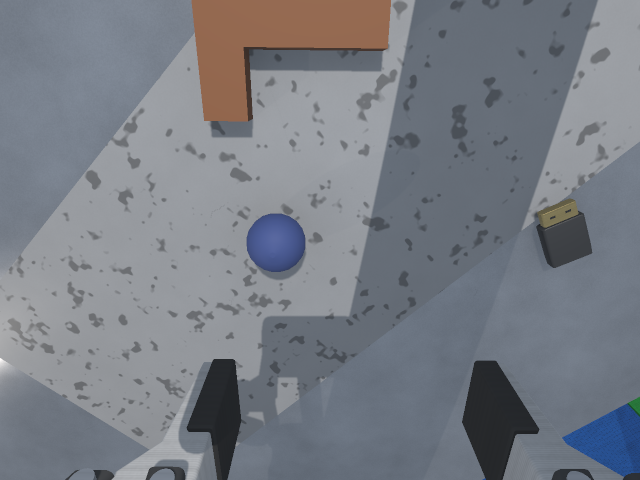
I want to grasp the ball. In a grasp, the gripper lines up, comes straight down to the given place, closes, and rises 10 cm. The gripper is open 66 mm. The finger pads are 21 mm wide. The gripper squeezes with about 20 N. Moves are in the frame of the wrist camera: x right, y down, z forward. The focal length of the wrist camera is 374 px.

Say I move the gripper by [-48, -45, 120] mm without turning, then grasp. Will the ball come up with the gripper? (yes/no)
yes
